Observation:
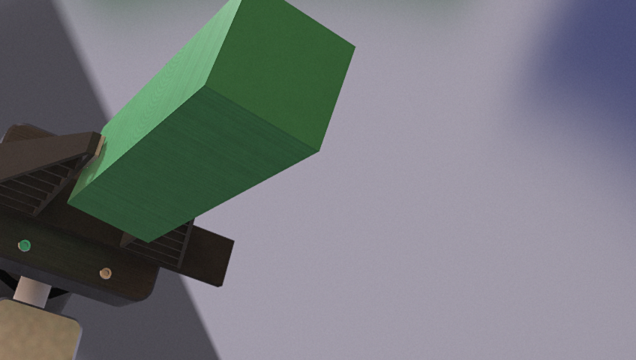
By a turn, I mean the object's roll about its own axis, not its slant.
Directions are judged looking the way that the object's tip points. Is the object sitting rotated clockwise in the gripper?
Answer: No

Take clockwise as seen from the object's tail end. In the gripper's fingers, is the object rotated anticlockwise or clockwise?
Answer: Anticlockwise

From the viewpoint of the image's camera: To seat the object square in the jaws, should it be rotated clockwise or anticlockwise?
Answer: Anticlockwise

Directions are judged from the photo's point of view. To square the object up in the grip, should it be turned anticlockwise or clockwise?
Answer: Anticlockwise

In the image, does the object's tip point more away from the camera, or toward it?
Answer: Toward
